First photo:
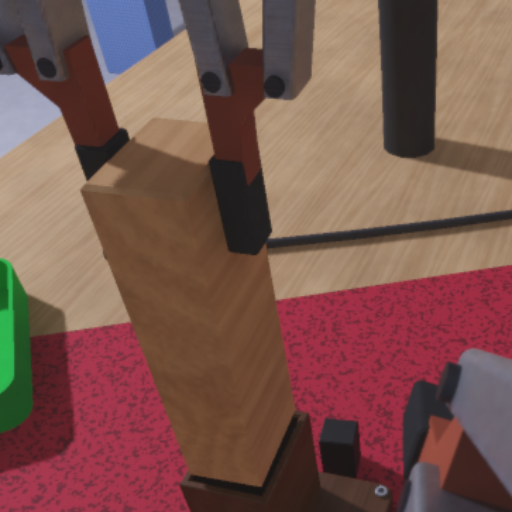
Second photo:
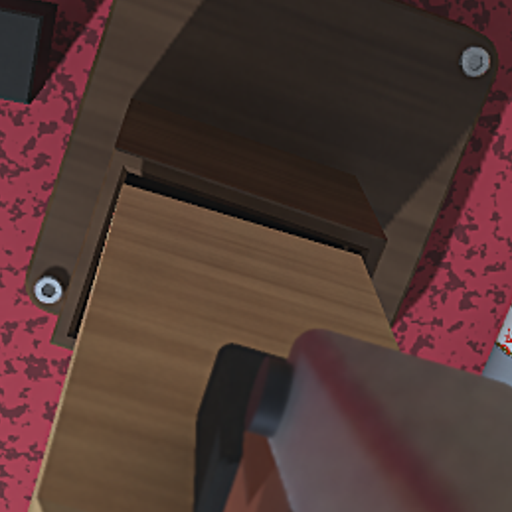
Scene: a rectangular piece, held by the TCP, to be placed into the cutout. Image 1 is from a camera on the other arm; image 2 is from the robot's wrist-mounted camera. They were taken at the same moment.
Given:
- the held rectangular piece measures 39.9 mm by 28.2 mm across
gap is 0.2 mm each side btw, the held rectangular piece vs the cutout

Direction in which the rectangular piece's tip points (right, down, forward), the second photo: [-0.01, -0.33, 0.95]
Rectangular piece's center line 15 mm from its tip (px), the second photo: (217, 326)
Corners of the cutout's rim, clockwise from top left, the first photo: (233, 404), (298, 416), (261, 494), (190, 479)
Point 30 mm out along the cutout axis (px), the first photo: (232, 393)
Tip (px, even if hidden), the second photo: (216, 298)
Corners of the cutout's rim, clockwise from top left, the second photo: (127, 172), (362, 252), (300, 406), (74, 332)
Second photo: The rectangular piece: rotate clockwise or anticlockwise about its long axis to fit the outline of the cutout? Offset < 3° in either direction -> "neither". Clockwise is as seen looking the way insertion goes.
neither
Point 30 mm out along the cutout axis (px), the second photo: (218, 352)
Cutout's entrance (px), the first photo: (246, 446)
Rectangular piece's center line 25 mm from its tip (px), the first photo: (233, 398)
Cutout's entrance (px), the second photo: (216, 293)
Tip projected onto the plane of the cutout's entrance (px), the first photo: (246, 446)
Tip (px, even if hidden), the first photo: (245, 442)
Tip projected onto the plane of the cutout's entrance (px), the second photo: (216, 293)
